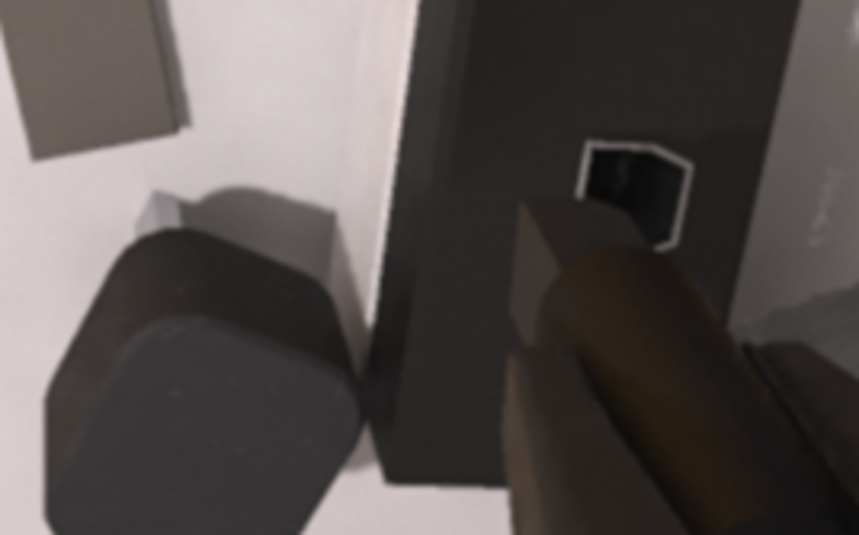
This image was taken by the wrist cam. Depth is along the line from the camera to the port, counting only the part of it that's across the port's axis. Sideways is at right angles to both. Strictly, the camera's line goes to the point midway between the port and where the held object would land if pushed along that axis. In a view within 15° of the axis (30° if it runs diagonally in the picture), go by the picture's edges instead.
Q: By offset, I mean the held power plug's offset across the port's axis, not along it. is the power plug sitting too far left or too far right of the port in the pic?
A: too far left
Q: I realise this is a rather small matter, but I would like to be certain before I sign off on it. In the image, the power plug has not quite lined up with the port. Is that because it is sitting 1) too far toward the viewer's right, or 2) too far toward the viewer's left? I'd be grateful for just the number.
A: 2
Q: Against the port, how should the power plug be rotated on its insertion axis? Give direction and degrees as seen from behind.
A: Clockwise 3.6°
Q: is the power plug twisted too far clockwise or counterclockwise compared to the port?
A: counterclockwise
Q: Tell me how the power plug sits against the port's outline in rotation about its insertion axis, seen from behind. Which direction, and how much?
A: Counterclockwise, 3.6 degrees
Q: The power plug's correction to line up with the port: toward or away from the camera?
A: Away
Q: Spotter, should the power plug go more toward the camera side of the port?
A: No
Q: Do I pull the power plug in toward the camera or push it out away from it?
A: Push it out away from the camera, 13 mm.
